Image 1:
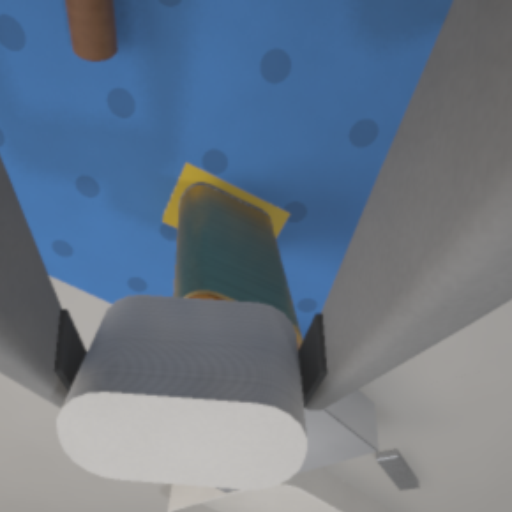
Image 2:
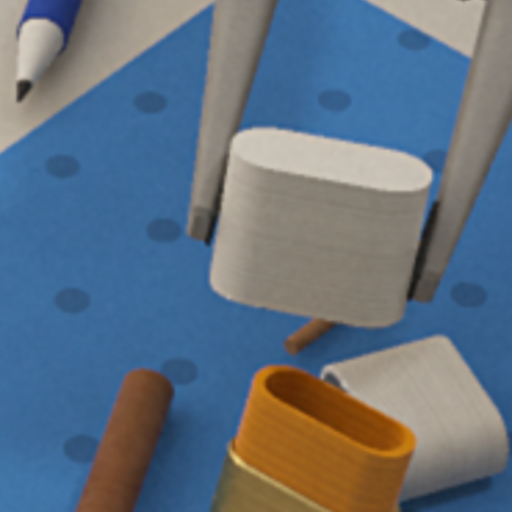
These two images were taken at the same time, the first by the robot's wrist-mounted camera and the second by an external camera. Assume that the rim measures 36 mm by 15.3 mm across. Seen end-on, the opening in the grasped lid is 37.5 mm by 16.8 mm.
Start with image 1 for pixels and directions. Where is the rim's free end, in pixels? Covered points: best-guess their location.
x=243, y=371

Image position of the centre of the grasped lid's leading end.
x=198, y=341

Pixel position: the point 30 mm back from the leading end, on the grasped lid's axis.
x=181, y=441

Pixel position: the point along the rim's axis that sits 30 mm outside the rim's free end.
x=252, y=460

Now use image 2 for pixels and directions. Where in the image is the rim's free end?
x=334, y=409

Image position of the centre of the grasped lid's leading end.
x=306, y=294

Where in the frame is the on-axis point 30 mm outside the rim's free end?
x=373, y=285

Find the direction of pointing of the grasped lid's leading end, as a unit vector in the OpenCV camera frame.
[-0.10, 0.86, 0.49]

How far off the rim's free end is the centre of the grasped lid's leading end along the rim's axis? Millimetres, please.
13 mm

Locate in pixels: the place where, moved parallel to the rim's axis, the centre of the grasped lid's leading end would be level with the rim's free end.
x=290, y=348

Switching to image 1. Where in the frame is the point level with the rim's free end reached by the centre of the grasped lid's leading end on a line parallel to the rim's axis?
x=198, y=306

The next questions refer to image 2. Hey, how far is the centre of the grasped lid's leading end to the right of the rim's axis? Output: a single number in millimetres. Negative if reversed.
-12

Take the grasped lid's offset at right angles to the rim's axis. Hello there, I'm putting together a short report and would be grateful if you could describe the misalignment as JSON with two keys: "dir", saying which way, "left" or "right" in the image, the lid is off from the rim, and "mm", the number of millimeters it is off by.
{"dir": "left", "mm": 12}

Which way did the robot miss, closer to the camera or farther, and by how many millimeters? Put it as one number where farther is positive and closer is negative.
+18 mm

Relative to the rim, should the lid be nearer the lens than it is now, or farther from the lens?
Nearer

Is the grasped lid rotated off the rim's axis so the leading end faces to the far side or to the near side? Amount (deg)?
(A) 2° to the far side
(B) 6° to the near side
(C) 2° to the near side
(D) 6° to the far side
C

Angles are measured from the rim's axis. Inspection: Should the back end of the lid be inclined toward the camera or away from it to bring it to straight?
The back end should be inclined 2° toward the camera.

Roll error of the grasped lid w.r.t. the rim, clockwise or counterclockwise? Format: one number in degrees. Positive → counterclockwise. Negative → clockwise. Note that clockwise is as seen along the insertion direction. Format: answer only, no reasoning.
23

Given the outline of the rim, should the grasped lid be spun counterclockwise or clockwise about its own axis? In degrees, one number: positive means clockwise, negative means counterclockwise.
23

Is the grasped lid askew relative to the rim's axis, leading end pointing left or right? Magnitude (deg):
right, 6°

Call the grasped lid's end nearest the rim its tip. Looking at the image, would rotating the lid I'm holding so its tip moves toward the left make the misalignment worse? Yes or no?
No
